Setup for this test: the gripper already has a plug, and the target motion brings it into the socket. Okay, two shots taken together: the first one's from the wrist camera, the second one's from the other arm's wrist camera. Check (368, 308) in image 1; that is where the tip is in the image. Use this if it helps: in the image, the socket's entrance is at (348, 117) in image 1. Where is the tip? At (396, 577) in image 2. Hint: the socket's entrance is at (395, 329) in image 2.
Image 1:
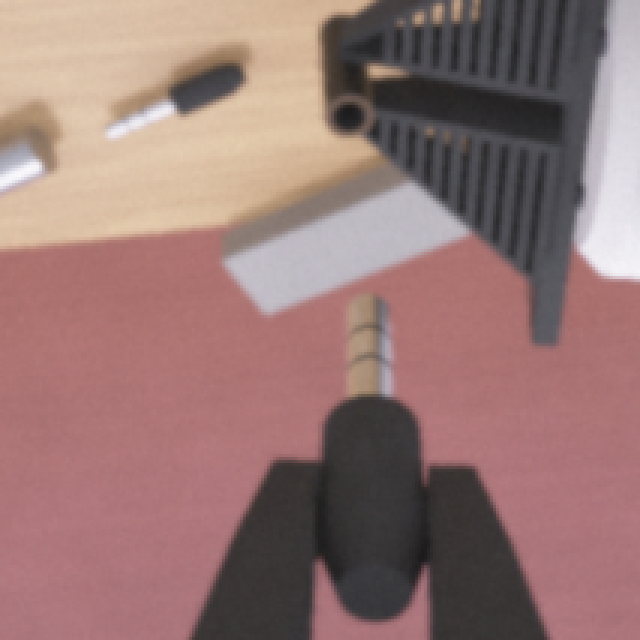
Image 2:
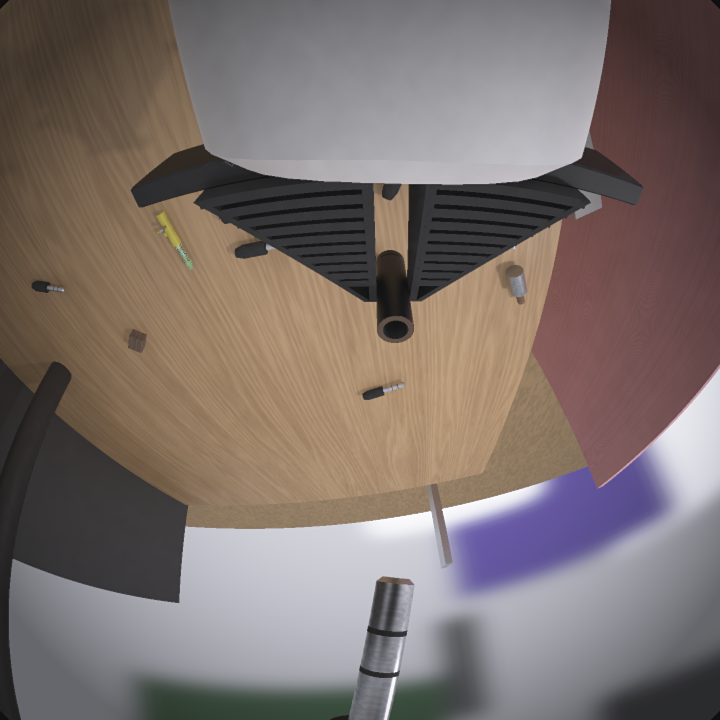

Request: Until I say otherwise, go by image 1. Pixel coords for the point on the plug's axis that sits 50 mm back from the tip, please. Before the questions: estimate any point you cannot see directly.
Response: (373, 543)

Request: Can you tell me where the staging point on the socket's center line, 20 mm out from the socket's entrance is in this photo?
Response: (354, 176)

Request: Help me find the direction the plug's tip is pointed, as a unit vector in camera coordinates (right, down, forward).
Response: [0.04, -0.41, 0.91]

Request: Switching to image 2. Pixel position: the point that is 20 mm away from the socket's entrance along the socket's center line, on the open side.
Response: (399, 393)

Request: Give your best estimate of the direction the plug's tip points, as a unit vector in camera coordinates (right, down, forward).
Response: [0.17, -0.78, 0.61]

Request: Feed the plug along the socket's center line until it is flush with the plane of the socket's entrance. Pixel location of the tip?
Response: (389, 329)

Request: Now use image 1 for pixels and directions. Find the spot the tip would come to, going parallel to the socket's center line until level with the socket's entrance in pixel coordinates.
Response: (349, 110)

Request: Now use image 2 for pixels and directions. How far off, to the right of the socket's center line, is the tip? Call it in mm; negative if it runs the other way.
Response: -1.5

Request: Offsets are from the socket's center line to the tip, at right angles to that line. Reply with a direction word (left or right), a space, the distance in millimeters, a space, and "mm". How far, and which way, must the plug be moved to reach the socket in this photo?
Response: right 1.5 mm

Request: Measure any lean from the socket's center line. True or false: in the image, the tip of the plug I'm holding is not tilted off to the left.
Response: True

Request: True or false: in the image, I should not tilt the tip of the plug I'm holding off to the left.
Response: False

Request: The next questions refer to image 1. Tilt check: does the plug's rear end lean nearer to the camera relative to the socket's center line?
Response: yes

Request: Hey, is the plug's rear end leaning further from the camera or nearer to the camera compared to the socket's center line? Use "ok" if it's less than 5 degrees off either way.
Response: nearer
